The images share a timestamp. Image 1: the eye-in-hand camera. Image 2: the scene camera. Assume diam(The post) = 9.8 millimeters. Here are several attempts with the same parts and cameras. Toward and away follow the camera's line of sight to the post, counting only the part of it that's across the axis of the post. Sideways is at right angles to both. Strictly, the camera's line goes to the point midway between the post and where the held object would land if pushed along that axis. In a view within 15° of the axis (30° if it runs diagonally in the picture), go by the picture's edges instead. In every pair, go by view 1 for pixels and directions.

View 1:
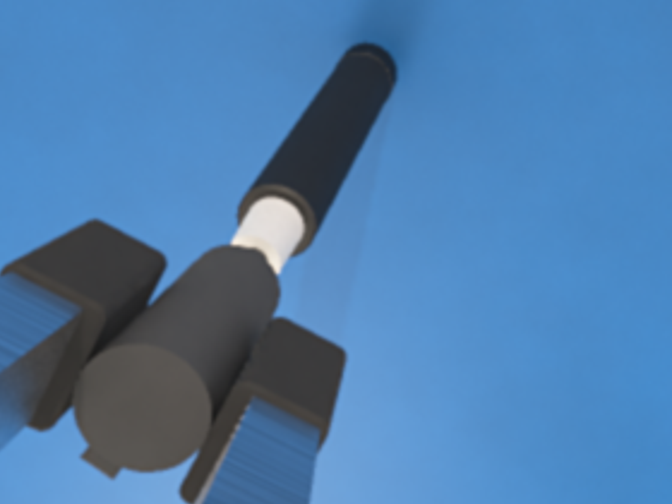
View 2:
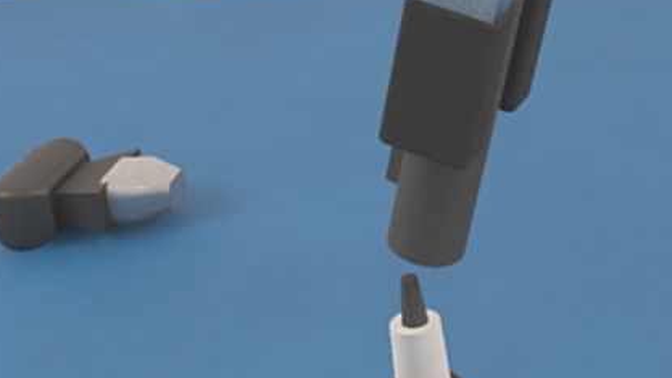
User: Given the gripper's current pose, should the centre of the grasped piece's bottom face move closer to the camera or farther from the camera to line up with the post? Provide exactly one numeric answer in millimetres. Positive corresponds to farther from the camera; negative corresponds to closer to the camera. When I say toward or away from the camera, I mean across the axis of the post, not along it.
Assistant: 3.9

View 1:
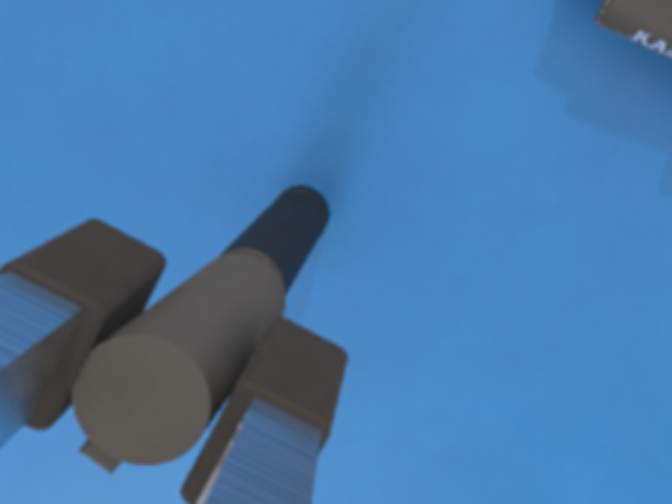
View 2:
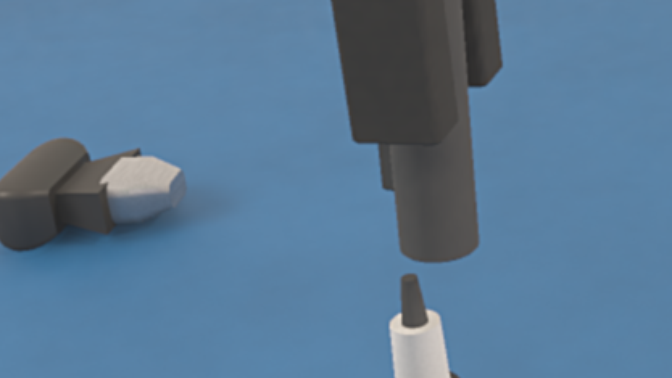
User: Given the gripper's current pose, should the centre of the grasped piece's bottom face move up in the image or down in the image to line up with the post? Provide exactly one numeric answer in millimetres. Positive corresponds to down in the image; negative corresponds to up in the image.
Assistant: 5.4

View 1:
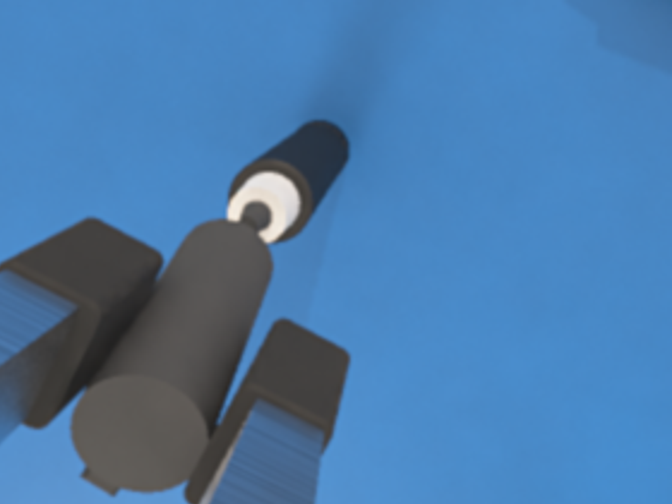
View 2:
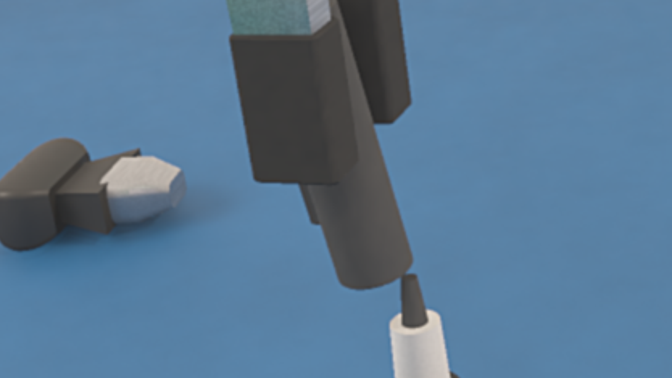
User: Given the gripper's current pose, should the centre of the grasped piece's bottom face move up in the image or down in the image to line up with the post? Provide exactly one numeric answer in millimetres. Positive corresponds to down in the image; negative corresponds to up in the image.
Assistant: -5.2
